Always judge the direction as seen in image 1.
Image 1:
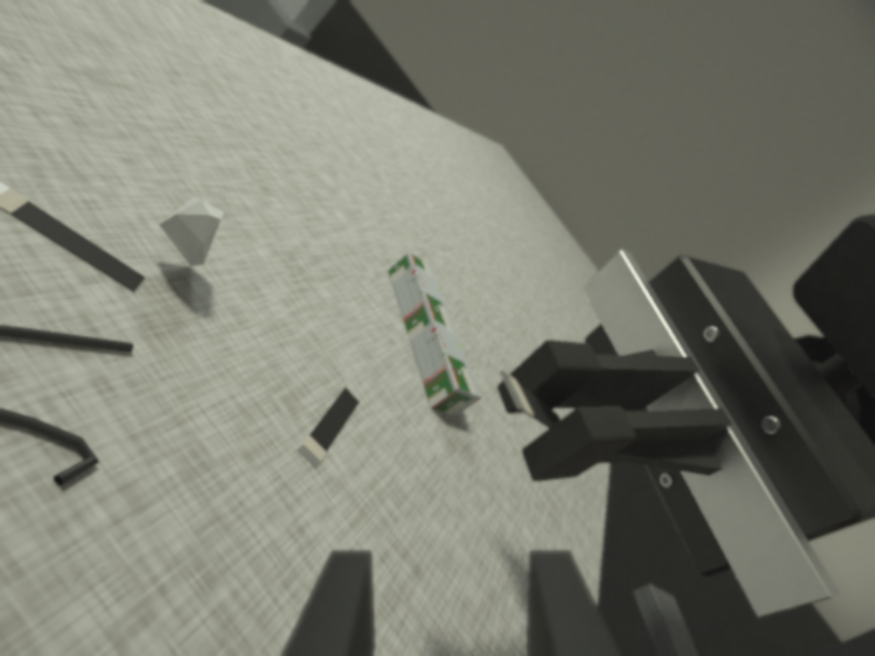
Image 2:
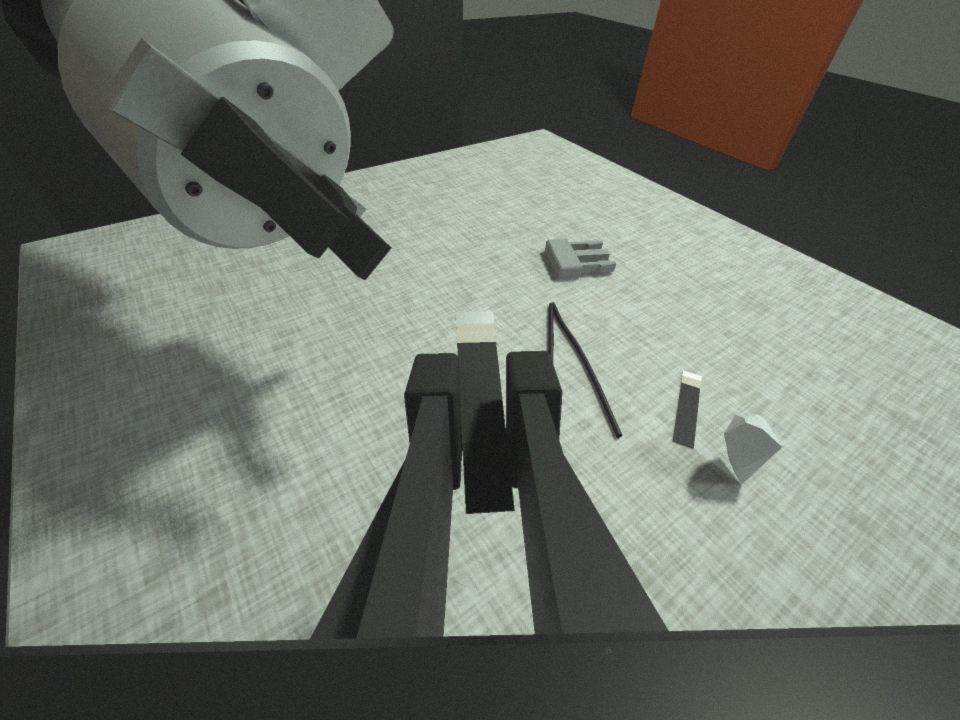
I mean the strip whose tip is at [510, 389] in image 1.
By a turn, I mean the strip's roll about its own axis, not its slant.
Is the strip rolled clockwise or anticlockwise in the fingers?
anticlockwise
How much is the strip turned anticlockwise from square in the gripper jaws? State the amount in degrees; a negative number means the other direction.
4
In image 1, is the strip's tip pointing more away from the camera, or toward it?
toward
